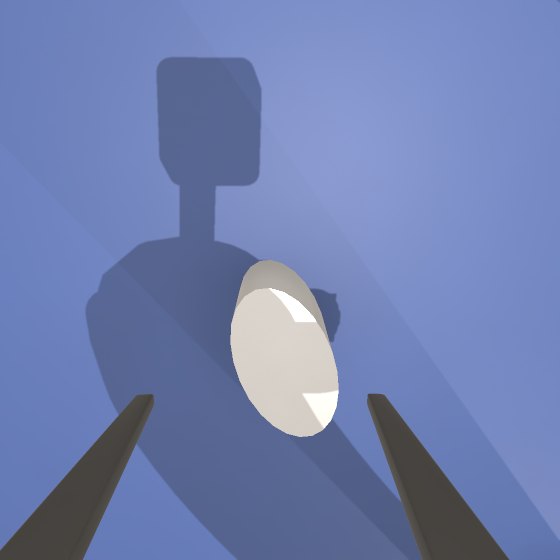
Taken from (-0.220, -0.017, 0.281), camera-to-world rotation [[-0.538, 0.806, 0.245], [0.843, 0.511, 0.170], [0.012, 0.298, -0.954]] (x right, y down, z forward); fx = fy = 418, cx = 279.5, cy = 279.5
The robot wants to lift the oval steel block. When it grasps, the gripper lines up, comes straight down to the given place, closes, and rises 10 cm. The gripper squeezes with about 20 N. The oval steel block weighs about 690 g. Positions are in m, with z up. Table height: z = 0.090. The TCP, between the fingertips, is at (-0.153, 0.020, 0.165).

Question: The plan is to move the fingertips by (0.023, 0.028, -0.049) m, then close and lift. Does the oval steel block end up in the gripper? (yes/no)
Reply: no

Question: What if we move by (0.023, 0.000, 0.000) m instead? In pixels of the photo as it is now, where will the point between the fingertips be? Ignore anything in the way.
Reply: (225, 449)

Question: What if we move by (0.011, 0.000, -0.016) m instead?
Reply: (245, 396)

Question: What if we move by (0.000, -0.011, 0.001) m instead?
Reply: (231, 385)

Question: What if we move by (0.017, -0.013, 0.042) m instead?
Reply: (166, 532)

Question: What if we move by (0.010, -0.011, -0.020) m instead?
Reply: (222, 373)

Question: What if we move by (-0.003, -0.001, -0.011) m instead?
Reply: (262, 373)
